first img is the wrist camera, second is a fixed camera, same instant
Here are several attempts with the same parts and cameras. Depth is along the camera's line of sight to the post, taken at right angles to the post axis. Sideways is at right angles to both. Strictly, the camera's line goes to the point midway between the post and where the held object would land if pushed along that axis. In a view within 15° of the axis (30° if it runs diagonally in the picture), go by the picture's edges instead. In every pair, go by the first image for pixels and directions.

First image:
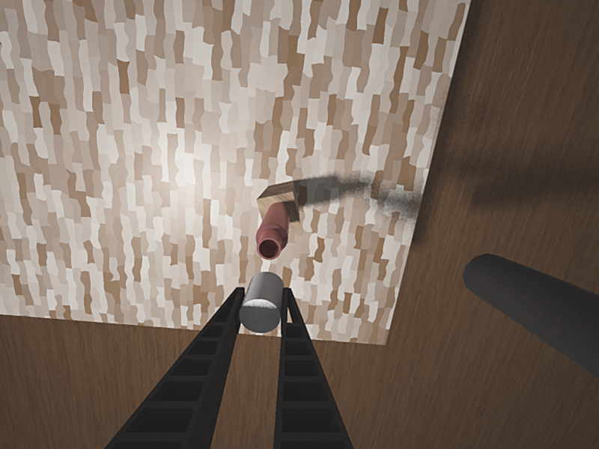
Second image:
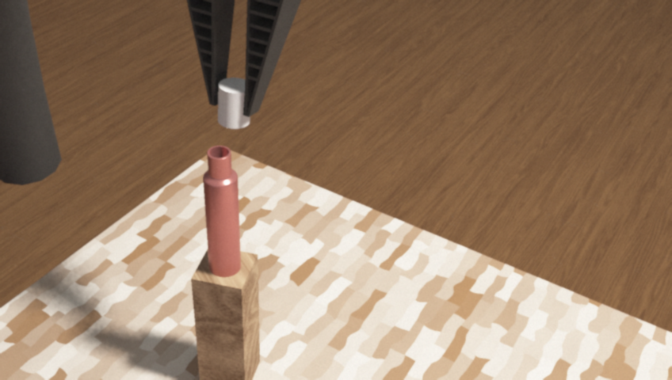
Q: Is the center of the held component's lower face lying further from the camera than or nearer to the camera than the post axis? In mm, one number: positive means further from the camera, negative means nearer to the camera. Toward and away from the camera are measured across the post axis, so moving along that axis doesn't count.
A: 19
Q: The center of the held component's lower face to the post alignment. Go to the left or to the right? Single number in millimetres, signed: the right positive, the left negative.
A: -4
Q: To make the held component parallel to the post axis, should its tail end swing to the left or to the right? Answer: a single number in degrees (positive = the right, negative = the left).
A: 1
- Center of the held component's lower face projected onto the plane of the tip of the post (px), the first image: (269, 275)

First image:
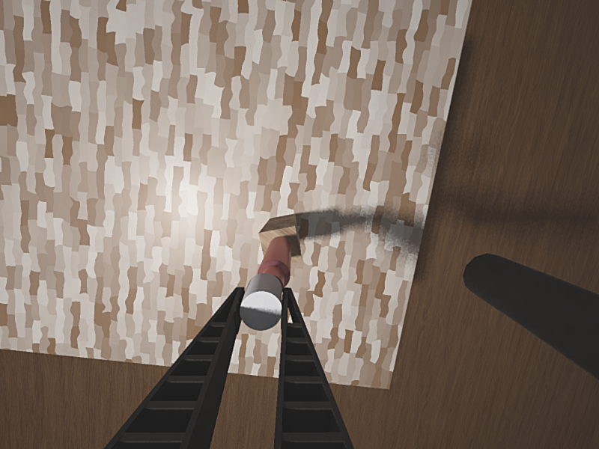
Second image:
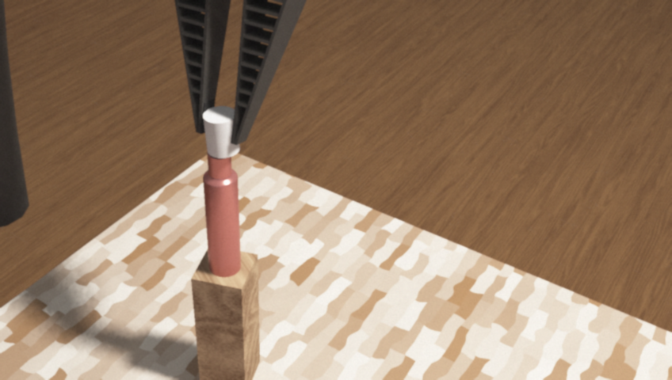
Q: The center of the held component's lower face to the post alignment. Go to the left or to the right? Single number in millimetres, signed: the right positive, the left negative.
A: 4
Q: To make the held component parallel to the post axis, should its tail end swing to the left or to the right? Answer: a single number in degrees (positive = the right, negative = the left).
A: -3
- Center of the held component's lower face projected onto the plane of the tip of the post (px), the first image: (265, 287)

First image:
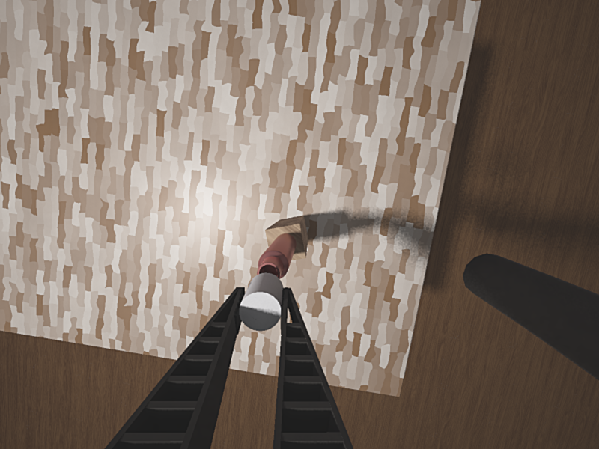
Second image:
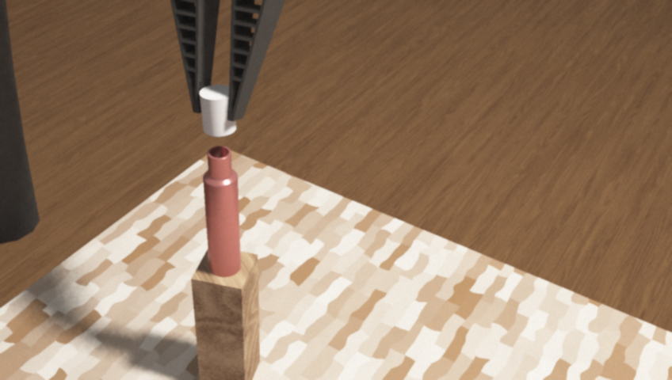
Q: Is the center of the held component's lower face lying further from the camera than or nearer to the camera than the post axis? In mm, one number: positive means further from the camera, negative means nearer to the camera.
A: 4
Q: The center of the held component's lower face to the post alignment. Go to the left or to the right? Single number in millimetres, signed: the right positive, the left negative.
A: -3
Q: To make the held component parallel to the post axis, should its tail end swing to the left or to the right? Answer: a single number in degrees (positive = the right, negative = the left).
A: -5
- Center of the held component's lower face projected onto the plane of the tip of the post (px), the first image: (270, 280)

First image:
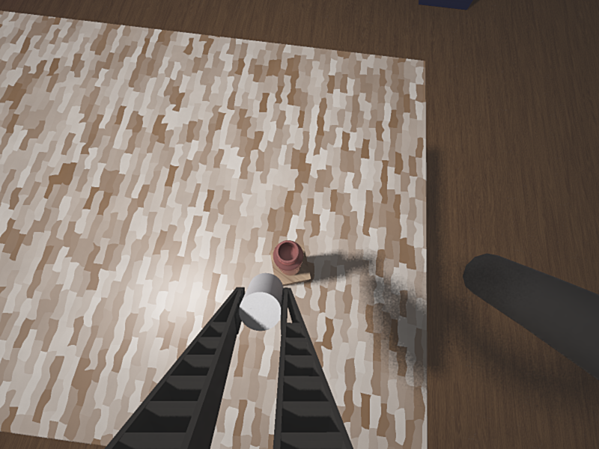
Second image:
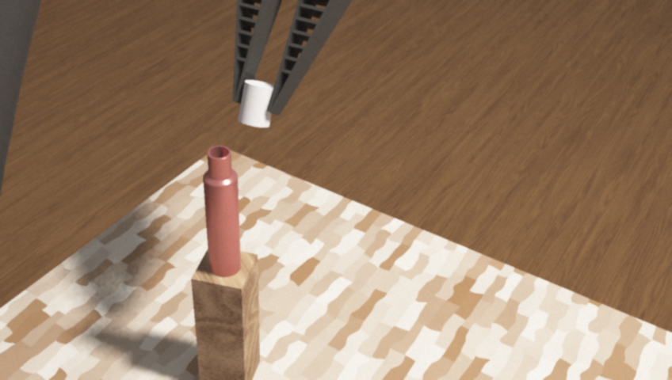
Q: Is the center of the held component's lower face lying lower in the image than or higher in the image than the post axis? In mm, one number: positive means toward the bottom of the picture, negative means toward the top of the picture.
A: 26
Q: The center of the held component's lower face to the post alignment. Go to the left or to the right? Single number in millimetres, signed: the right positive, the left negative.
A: 13
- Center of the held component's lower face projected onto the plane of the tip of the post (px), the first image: (268, 289)

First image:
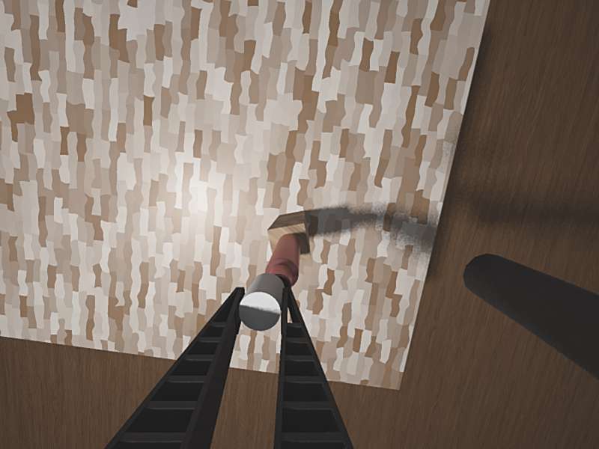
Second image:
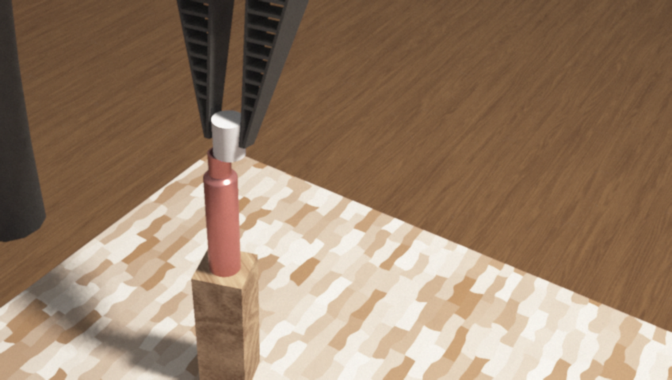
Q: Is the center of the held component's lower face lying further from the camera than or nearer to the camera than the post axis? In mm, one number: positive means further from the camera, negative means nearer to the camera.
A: 4
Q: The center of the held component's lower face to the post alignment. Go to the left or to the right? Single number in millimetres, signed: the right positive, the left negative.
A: 6
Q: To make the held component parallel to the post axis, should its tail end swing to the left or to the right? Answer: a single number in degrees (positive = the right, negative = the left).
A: 0
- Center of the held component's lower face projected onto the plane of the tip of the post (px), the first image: (267, 289)

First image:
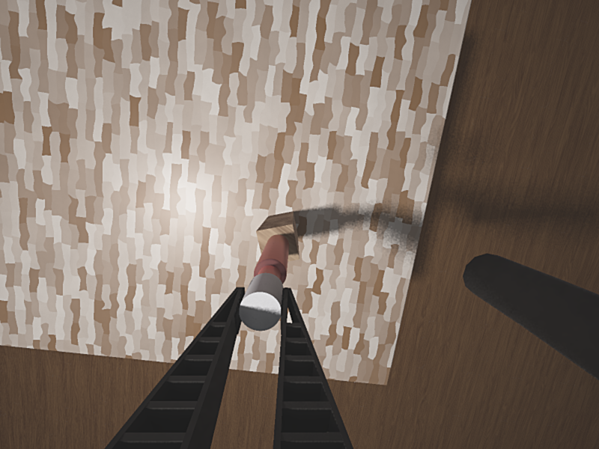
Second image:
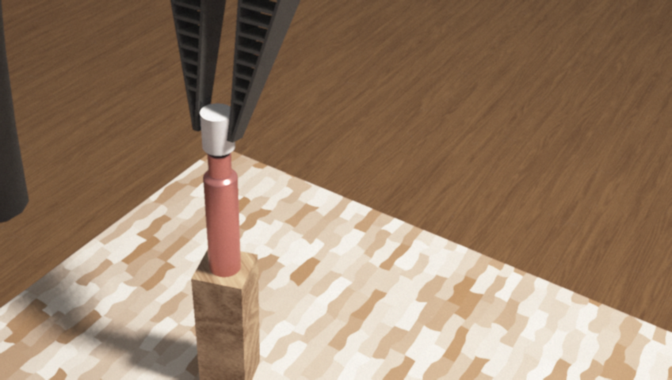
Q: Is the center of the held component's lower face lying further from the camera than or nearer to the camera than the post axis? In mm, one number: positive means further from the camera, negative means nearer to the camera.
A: 0
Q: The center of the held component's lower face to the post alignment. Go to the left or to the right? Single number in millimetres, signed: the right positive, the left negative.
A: 0
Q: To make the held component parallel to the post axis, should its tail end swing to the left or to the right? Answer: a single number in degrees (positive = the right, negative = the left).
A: 0
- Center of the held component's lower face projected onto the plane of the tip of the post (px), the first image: (267, 286)
